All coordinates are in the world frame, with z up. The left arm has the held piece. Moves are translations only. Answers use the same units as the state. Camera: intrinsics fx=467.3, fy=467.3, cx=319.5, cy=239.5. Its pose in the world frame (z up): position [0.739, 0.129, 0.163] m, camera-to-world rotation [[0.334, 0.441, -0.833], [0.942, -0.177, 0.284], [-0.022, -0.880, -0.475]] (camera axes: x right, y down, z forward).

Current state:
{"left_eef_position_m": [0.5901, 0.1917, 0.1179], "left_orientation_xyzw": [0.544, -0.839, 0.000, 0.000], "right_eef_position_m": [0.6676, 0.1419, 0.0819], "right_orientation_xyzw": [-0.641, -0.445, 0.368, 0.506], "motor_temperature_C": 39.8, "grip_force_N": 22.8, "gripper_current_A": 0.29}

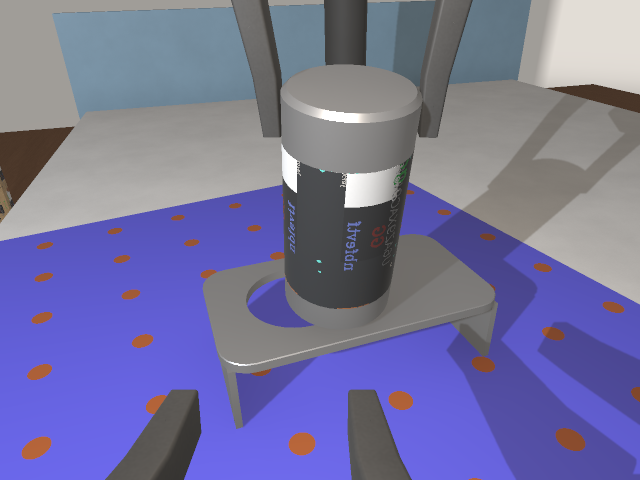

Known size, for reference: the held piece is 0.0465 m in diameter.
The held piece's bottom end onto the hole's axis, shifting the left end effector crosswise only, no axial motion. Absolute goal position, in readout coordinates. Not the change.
[0.5787, 0.1762, 0.1179]
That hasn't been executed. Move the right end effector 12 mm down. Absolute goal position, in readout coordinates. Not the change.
[0.6676, 0.1419, 0.0699]
